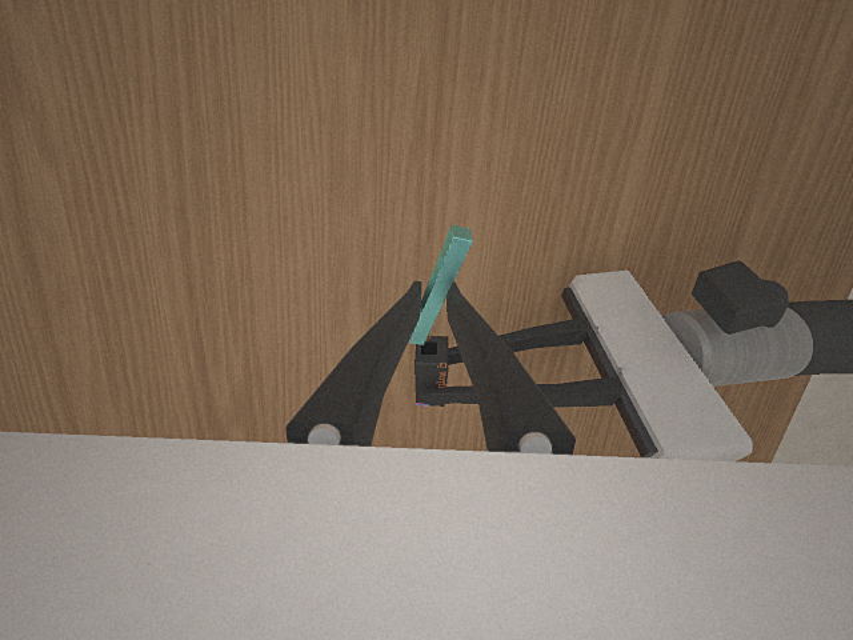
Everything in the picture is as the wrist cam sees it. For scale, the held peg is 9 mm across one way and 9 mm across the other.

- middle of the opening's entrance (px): [429, 348]

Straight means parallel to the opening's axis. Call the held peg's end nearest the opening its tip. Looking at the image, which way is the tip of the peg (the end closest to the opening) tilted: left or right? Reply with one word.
left
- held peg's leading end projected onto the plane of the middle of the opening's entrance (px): [416, 348]
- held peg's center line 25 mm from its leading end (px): [428, 310]

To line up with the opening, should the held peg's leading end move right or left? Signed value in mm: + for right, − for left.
7.7

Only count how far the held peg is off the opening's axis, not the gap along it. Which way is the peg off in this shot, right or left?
It's off to the left.

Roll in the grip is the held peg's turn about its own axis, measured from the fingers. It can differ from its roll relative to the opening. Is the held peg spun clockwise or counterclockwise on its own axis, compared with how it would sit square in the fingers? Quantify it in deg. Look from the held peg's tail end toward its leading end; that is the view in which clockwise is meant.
counterclockwise, 5°
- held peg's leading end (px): [416, 338]
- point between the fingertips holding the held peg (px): [434, 294]

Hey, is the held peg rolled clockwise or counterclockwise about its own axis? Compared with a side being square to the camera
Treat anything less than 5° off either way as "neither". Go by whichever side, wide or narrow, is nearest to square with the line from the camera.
counterclockwise

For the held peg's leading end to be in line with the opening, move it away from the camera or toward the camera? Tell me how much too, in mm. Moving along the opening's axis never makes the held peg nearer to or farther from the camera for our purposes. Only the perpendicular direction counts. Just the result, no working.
away, 0.4 mm
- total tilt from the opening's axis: 16°
